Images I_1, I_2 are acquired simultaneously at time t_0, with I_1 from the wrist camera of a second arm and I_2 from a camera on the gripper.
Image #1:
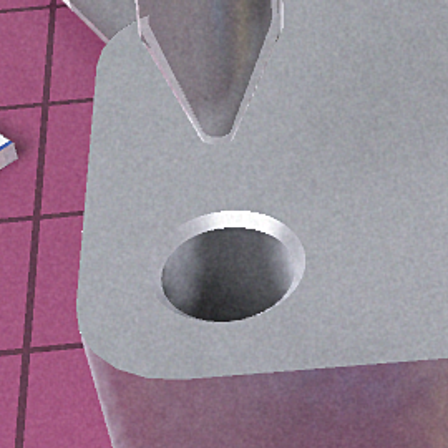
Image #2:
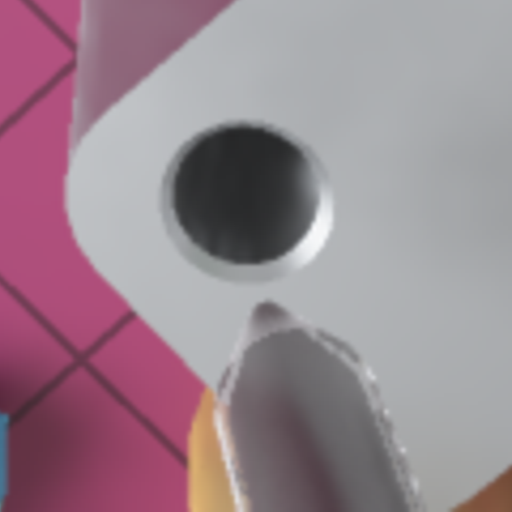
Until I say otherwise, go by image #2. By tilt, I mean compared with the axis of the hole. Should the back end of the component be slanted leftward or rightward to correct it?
It should be slanted leftward.
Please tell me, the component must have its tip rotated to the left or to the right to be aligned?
To the right.
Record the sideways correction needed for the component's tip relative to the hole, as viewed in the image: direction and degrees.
Right, 7°
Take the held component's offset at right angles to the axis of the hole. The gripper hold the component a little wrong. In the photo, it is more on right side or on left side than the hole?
Right side
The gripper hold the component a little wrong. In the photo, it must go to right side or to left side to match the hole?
Left side
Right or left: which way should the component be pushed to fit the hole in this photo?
It should be pushed to the left.
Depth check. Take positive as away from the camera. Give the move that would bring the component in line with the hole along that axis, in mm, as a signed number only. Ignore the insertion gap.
-1.0
